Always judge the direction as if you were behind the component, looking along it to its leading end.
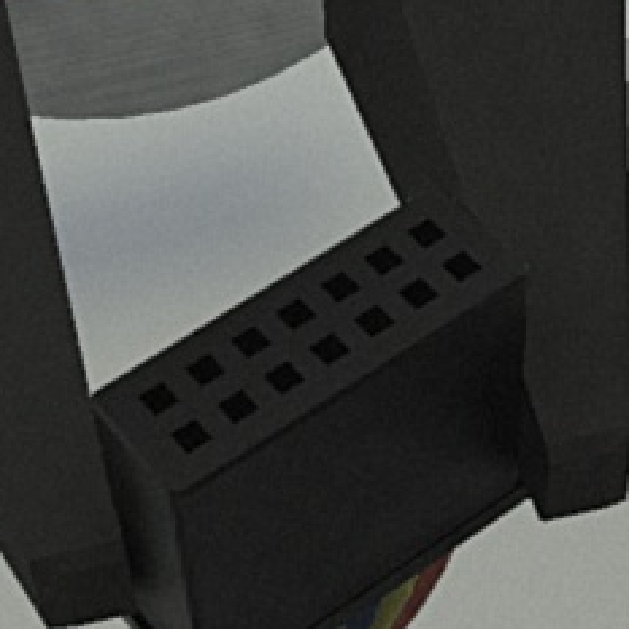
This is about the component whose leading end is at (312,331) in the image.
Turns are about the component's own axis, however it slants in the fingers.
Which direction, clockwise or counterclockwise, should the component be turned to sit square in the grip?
Counterclockwise
